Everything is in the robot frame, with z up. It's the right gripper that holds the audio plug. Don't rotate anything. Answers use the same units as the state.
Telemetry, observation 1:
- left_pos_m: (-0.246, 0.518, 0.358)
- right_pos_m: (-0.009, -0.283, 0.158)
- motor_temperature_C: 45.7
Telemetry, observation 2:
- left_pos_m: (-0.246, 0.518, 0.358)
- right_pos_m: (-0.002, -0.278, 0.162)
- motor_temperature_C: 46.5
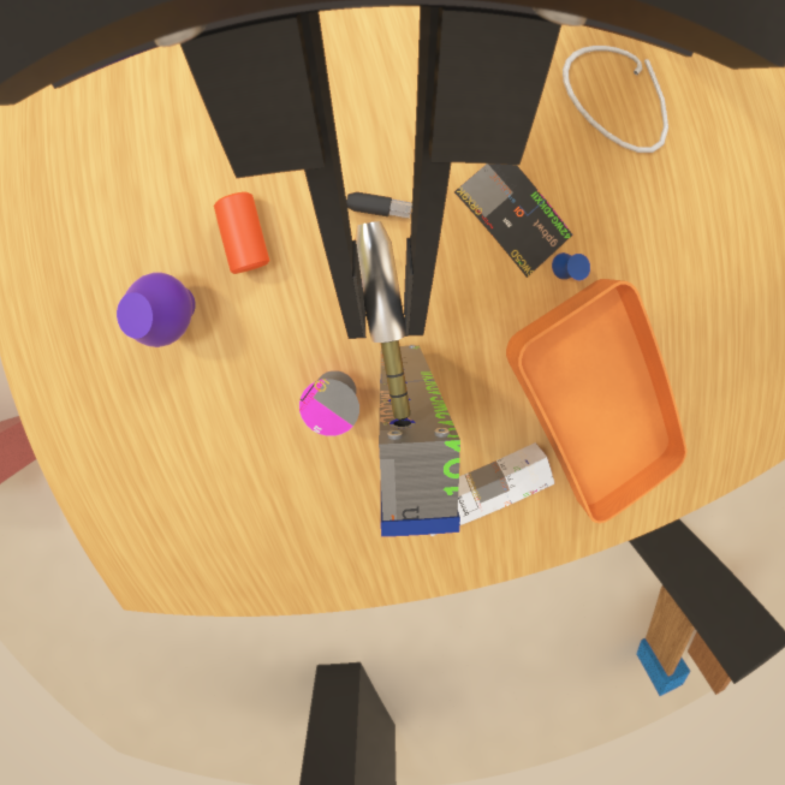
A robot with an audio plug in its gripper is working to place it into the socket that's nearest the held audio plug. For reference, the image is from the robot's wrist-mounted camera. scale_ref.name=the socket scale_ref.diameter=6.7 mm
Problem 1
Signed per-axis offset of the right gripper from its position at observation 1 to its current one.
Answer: (0.007, 0.005, 0.004)

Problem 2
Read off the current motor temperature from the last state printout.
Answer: 46.5 C

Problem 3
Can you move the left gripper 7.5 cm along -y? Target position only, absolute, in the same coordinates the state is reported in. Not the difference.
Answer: (-0.246, 0.443, 0.358)
